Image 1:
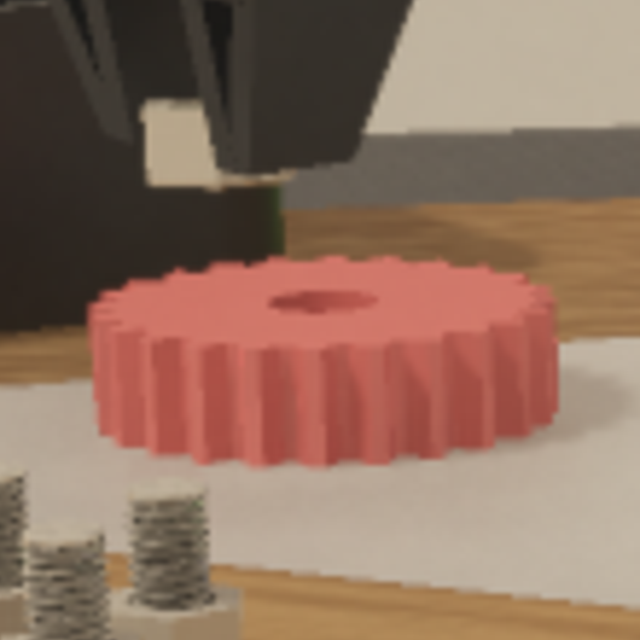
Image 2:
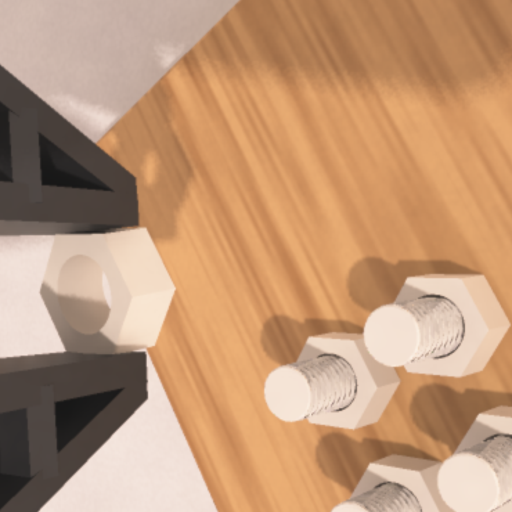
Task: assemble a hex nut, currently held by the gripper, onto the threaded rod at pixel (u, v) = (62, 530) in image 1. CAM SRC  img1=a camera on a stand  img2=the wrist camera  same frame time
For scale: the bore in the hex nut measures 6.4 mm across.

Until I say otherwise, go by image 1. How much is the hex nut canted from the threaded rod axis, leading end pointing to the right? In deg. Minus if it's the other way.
0
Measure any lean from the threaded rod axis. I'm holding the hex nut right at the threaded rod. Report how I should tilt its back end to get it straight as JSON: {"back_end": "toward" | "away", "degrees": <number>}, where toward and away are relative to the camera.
{"back_end": "toward", "degrees": 4}
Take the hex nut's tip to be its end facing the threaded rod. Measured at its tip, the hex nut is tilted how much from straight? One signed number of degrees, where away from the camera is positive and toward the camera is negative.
-4°
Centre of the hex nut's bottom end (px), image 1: (221, 179)
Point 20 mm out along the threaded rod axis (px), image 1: (45, 243)
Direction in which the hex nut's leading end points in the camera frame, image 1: [0.02, 0.97, 0.23]
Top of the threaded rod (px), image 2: (390, 336)
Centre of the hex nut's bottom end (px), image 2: (128, 285)
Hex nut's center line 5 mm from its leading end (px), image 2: (84, 294)
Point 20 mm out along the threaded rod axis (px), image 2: (259, 364)
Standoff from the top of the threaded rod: 24 mm
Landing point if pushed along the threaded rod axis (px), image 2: (297, 267)
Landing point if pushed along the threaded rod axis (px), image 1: (238, 525)
